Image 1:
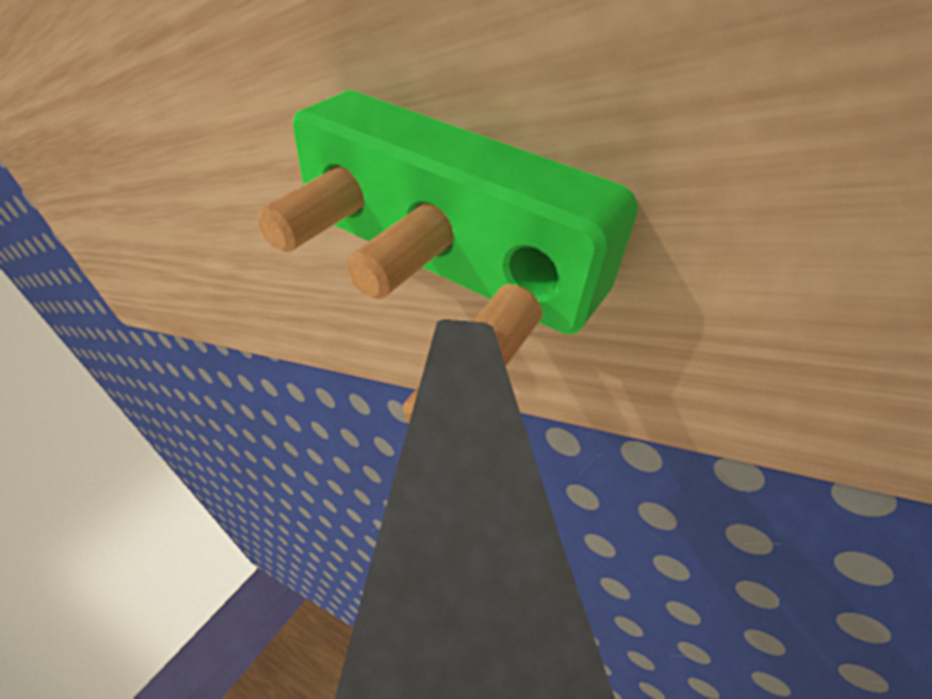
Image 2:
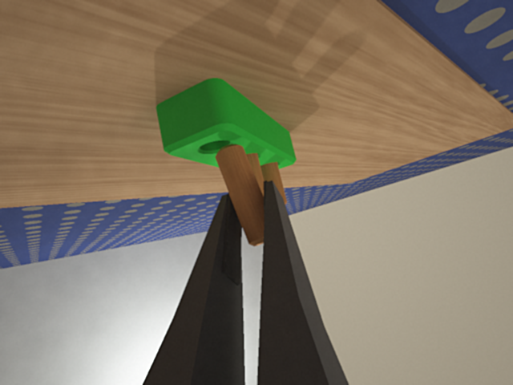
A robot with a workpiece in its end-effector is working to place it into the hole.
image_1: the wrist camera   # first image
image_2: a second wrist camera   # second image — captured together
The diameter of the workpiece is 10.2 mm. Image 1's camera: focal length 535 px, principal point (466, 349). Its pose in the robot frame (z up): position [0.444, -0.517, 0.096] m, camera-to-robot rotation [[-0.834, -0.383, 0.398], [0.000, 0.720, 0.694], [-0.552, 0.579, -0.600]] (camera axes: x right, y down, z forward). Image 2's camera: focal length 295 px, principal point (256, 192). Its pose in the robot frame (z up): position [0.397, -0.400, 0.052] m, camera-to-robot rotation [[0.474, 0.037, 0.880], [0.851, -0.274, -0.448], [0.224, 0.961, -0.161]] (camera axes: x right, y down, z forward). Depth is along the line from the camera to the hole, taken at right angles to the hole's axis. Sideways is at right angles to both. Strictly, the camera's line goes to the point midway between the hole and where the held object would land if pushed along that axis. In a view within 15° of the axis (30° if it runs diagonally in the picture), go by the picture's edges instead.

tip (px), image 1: (523, 300)
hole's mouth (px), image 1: (530, 274)
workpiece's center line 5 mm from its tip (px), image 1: (510, 317)
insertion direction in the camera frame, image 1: [0.55, -0.58, 0.60]
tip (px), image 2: (228, 149)
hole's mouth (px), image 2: (215, 147)
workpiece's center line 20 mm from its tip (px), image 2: (249, 202)
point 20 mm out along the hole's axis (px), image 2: (227, 202)
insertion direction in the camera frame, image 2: [-0.22, -0.96, 0.16]
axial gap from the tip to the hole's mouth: 2.5 mm
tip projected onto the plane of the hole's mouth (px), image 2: (226, 142)
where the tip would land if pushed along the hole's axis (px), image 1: (529, 294)
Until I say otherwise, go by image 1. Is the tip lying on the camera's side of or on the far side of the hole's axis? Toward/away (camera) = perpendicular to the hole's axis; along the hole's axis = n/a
far side
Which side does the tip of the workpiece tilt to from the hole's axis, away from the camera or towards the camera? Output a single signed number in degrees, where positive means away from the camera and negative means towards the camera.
-9
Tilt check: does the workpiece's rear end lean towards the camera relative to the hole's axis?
no
